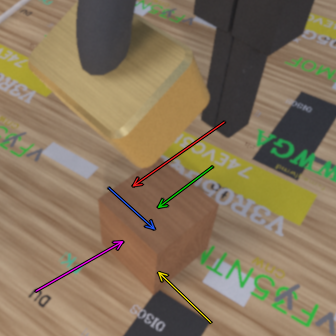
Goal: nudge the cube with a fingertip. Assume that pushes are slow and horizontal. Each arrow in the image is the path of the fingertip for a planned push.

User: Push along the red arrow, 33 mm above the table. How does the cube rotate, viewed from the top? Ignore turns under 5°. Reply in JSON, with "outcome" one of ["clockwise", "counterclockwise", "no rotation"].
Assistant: {"outcome": "counterclockwise"}
